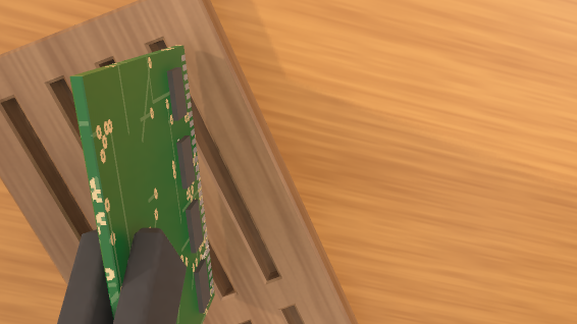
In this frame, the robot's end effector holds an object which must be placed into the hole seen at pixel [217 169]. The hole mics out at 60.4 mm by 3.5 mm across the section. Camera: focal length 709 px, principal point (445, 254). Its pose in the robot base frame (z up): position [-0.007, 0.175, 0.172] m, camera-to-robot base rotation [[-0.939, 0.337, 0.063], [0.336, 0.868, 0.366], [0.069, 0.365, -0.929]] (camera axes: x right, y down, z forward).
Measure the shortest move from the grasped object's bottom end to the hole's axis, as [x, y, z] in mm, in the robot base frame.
[-4.5, 0.3, 0.0]
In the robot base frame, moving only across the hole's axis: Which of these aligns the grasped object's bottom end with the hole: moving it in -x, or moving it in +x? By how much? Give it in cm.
-x, 0.45 cm
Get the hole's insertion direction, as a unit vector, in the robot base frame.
[0.00, 0.00, -1.00]
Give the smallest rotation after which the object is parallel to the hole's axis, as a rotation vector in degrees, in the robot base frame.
[0, 4, 0]
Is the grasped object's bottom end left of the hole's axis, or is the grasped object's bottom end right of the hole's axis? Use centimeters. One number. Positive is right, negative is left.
-0.43
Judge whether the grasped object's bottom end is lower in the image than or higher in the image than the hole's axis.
Lower
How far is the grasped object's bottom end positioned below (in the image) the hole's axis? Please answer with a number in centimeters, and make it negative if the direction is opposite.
0.12
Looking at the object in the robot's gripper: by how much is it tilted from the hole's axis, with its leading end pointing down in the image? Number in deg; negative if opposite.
1
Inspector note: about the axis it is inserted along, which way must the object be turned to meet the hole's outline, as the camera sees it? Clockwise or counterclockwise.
counterclockwise
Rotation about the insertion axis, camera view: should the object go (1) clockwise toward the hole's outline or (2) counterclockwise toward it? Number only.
2
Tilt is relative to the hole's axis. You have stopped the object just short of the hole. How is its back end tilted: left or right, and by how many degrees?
Right, 4°
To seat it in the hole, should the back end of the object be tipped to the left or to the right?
left
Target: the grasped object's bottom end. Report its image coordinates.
(196, 177)
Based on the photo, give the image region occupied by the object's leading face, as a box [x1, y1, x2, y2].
[176, 49, 214, 291]
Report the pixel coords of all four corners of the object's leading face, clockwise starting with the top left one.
(176, 49), (184, 49), (214, 290), (207, 291)
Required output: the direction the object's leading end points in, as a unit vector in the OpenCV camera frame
[-0.13, -0.34, 0.93]
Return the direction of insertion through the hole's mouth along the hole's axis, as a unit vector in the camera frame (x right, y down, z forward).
[-0.07, -0.36, 0.93]
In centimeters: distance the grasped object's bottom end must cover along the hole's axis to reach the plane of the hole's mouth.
0.27 cm
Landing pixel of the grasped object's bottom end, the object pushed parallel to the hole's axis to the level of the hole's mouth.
(199, 174)
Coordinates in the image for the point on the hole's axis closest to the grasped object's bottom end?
(215, 172)
